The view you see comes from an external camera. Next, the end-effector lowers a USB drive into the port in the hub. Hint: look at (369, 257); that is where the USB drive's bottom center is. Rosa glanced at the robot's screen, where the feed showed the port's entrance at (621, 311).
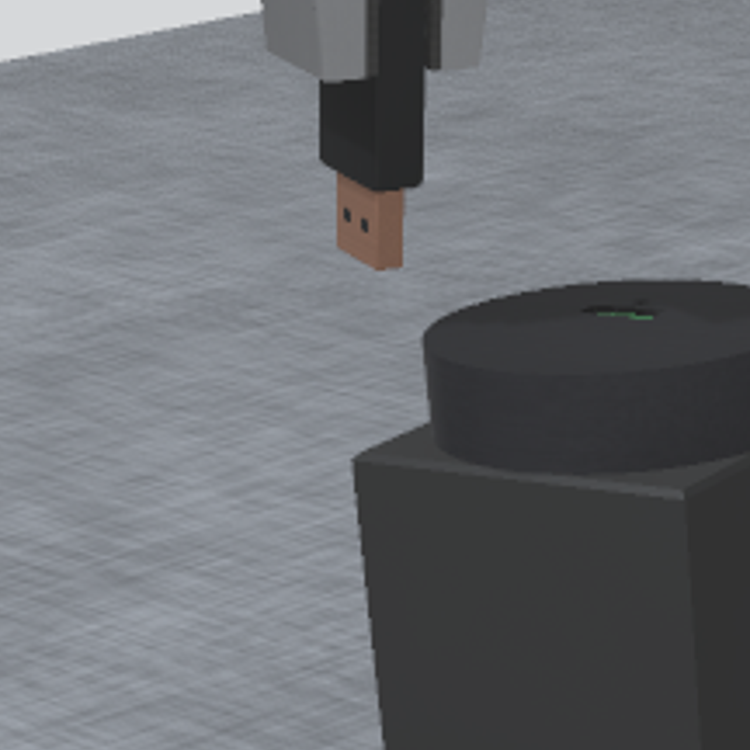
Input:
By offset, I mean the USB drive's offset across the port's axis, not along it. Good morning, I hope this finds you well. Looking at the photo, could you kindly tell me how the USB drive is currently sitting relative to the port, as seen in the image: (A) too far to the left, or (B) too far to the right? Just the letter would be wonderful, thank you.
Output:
A

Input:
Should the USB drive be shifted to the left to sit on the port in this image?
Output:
No

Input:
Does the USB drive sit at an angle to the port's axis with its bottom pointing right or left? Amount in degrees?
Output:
7° left

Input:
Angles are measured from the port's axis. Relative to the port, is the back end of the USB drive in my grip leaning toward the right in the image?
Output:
Yes

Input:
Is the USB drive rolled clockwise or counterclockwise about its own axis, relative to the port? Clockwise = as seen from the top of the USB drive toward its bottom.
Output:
clockwise

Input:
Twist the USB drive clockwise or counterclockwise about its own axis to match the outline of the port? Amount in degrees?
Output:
24° counterclockwise

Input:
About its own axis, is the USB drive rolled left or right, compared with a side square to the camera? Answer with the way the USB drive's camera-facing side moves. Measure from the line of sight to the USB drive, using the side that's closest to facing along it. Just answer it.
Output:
right

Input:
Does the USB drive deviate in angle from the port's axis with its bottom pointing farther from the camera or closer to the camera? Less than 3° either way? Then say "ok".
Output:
farther

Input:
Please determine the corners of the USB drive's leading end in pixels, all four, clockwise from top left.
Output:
(335, 247), (362, 244), (403, 268), (376, 271)

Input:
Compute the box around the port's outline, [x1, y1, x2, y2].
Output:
[578, 304, 665, 318]

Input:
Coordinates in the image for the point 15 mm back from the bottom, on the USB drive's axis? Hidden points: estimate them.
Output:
(370, 153)

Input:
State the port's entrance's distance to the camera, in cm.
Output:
50.2 cm

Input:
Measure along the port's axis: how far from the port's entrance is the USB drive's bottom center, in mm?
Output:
9.8 mm

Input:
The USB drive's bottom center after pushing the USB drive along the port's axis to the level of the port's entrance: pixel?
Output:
(376, 325)

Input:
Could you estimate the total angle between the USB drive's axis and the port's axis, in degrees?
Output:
9
